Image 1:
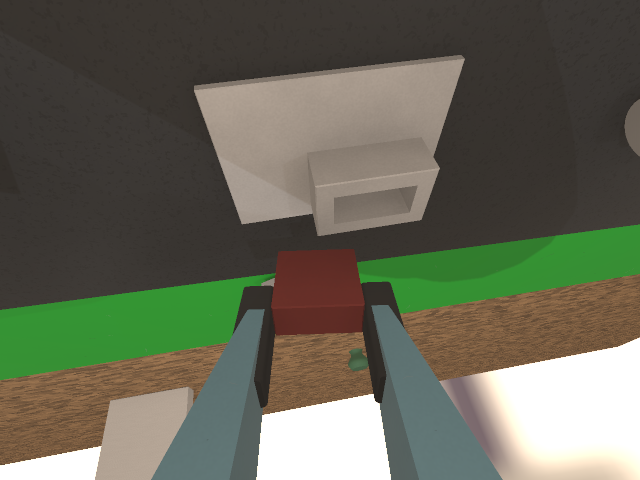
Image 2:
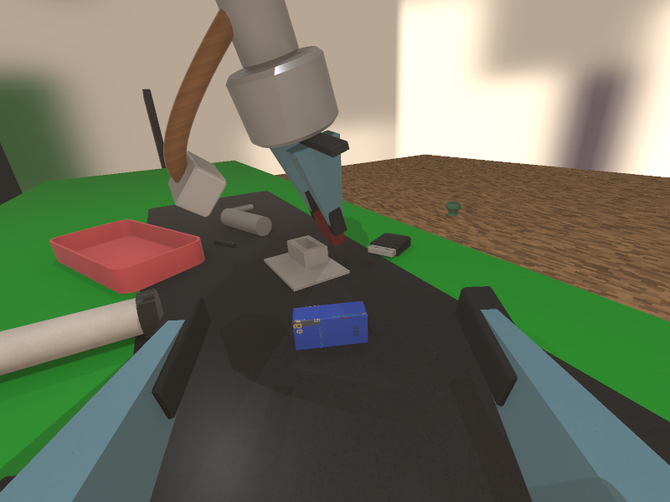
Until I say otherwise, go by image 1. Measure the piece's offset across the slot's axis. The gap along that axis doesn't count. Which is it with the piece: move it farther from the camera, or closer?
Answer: Move it closer to the camera, 14.9 mm.

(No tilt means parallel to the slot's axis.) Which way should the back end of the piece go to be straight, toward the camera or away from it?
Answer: Away from the camera, by 20°.

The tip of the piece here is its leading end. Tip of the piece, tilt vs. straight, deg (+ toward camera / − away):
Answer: -20°

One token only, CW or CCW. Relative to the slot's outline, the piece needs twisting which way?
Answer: CCW

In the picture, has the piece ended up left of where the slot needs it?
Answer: Yes

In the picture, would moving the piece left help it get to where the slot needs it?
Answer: No

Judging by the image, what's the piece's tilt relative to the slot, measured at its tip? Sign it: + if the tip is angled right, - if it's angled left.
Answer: 3°

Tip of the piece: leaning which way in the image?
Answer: Right

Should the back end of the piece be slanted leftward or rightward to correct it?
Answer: It should be slanted rightward.
